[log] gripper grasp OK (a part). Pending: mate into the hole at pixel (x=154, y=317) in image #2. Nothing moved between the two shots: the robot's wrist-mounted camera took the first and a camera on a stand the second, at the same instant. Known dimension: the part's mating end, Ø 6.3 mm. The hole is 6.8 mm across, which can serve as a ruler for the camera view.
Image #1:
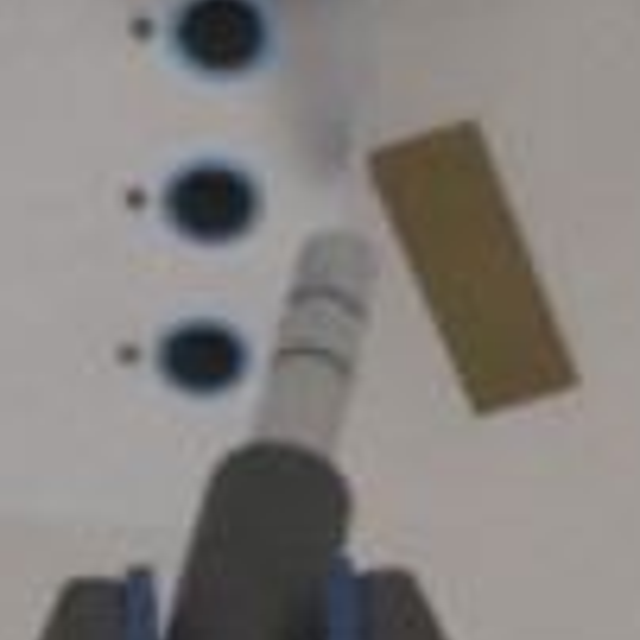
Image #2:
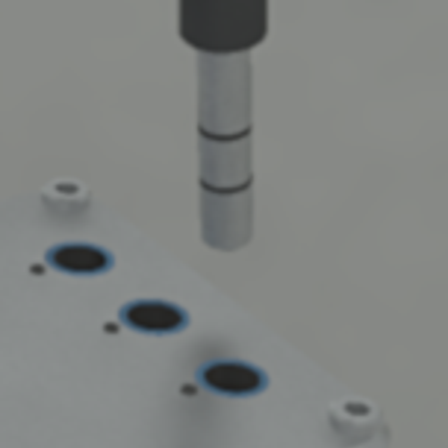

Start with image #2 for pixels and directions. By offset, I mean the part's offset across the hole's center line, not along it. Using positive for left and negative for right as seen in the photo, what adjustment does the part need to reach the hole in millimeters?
+7.7 mm
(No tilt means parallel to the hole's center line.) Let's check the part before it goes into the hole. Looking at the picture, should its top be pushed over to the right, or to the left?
Right
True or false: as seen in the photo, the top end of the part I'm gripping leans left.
True
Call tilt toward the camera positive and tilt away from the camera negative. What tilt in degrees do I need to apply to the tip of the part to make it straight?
+7°
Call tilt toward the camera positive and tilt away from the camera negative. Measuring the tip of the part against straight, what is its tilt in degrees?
-7°
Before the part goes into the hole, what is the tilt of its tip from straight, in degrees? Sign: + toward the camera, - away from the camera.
-7°
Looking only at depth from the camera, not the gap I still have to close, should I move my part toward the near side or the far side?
Toward the near side.
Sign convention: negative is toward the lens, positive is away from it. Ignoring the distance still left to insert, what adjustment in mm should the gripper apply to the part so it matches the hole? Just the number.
-6.9
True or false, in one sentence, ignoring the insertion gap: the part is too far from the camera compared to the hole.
True, it is too far from the camera.
